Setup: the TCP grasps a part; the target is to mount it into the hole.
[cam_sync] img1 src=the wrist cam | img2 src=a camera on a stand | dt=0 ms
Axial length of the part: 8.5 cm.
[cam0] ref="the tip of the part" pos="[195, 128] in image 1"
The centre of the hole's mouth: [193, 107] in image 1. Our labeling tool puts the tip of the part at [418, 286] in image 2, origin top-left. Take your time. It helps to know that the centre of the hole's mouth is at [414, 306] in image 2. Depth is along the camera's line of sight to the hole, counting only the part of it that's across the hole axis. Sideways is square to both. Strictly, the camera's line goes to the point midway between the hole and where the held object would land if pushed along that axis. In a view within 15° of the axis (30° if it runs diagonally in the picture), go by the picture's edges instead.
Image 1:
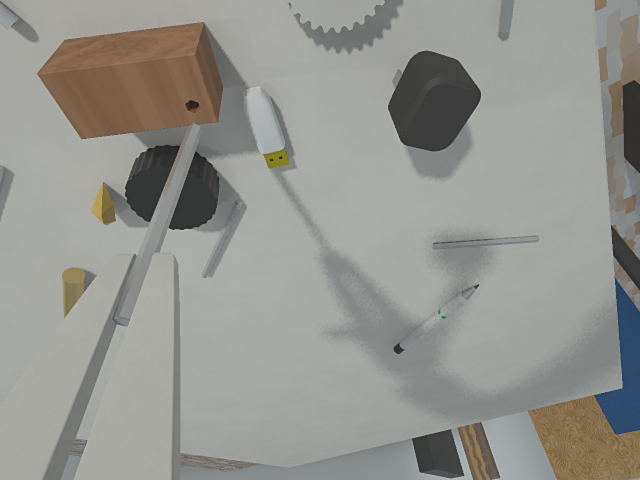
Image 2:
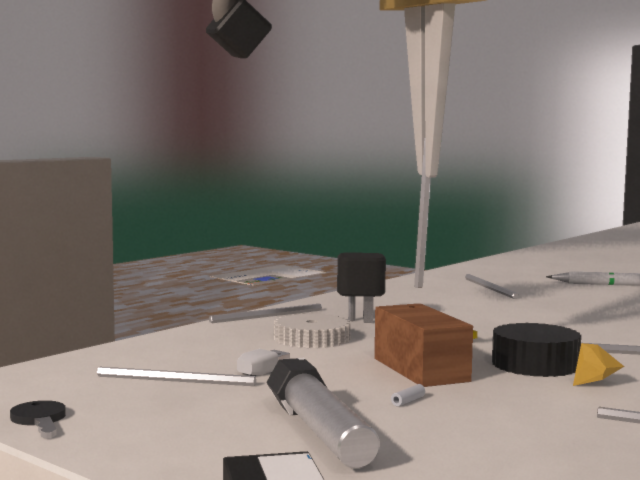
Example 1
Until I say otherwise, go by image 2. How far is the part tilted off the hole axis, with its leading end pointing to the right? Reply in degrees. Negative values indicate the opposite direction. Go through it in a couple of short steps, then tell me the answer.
Leading end at [418, 286]
50 mm back along its center line: [424, 200]
If it were straight, that would be at [420, 199]
The difference has a component of 3.9 px to the right
At about 1.8 px/mm, that's 3.9 / 1.8 = 2.2 mm
Its tail end leans asin(2.2 / 50) = 3° that way, so its leading end points to the left
So: -3
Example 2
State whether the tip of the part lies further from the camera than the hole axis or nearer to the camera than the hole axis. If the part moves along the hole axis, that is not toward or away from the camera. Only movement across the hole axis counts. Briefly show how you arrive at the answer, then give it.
Image 2: leading end at [418, 286], hole at [414, 306]
Image 1: leading end at [195, 128], hole at [193, 107]
Let g be the gap along the axis, d the offset away from image 2's camera, and s the offset to the right in image 2
s ≈ 2.3 mm
In image 2 it looks 11.3 mm out along the axis: 0.98 g + 0.2 d = 11.3
In image 1 it looks 2.6 mm across the axis (right is positive): 1.0 d + 0.05 s = 2.6
Solving: g = 11.0 mm, d = 2.5 mm
So: Further
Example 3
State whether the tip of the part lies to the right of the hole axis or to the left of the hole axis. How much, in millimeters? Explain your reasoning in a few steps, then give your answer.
Leading end at [418, 286], hole at [414, 306]
Gap along the axis ≈ 11.0 mm
Pushed straight in, it lands at [418, 305]
Its miss has a component of 4.0 px to the right
Scale that way ≈ 1.77 px/mm
Offset = 4.0 / 1.77 = 2.3 mm
So: Right, 2.3 mm
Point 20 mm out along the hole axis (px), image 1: [186, 135]
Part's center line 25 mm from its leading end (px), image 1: [180, 169]
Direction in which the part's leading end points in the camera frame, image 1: [0.00, -0.77, 0.64]
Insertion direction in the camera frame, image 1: [-0.09, -0.76, 0.64]
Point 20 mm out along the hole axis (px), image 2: [414, 271]
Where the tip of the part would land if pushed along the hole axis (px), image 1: [198, 113]
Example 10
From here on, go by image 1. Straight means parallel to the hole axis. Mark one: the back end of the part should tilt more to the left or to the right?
right
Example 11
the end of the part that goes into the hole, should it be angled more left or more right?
left
